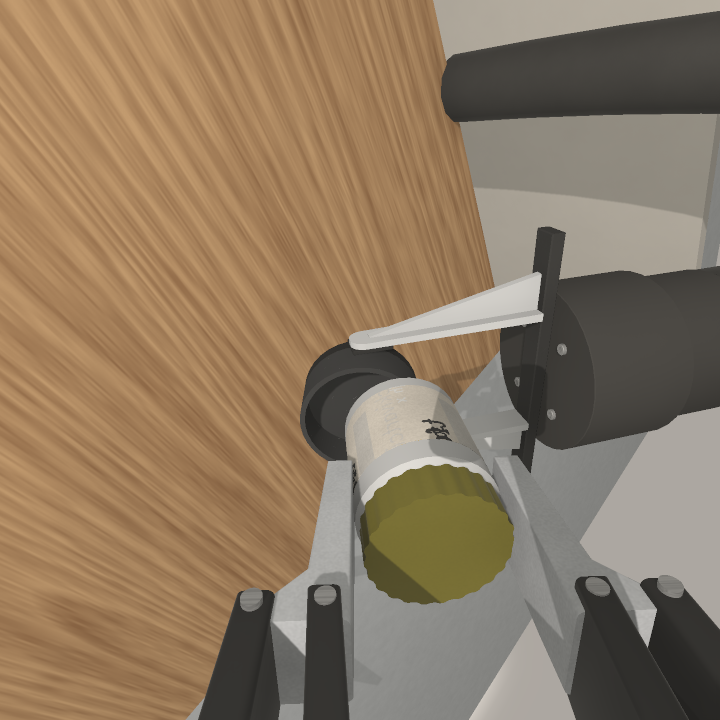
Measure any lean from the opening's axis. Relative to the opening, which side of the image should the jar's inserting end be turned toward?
Right
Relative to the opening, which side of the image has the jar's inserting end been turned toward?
Left
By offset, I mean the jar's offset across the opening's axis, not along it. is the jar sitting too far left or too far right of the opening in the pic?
too far right
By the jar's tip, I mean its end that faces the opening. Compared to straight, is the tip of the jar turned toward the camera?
No
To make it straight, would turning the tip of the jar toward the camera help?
Yes
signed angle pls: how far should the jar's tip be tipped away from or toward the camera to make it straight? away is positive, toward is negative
-2°
